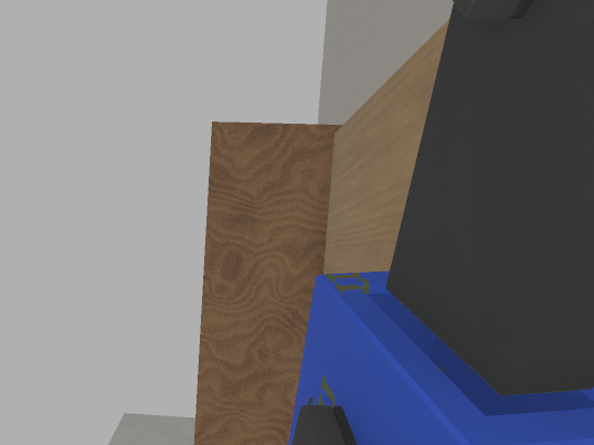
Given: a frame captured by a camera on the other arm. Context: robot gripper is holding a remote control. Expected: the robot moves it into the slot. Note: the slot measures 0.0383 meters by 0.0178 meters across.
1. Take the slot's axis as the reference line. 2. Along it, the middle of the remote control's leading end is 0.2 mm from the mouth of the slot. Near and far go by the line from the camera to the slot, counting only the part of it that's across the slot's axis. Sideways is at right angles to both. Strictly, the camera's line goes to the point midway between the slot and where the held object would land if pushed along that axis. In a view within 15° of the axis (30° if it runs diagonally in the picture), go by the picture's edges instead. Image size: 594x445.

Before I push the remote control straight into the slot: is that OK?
Yes. It's lined up and straight, so slide it straight in.
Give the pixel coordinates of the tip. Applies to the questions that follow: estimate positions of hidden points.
(472, 334)
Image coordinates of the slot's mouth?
(467, 333)
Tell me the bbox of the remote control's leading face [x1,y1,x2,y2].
[390, 289, 582, 395]
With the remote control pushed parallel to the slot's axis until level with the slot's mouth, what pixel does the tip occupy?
(471, 335)
